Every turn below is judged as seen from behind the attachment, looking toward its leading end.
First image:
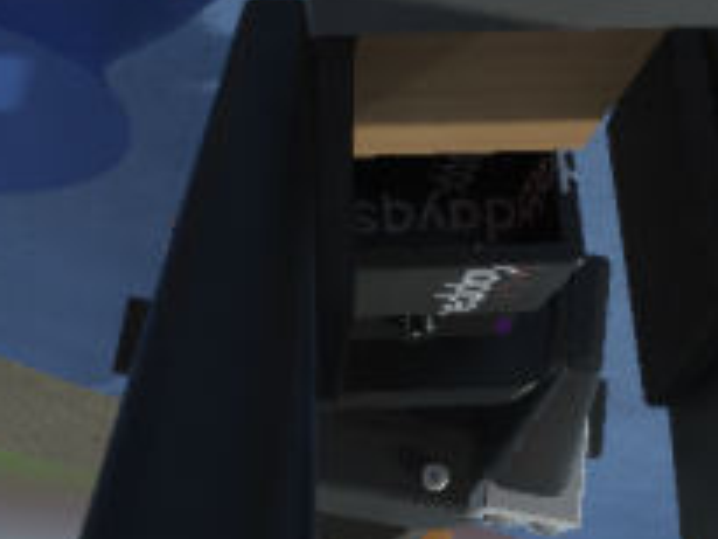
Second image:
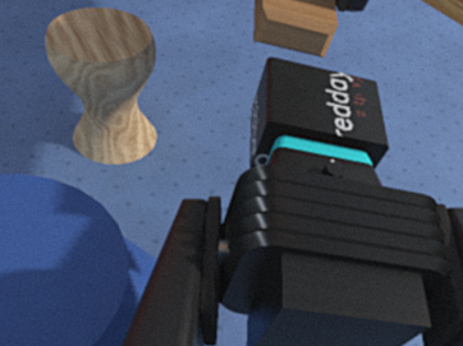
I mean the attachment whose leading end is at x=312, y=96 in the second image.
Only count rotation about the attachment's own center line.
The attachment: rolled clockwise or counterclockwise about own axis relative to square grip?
Clockwise

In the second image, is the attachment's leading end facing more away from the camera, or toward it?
Away

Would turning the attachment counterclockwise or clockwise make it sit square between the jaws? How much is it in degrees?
Counterclockwise, 12 degrees
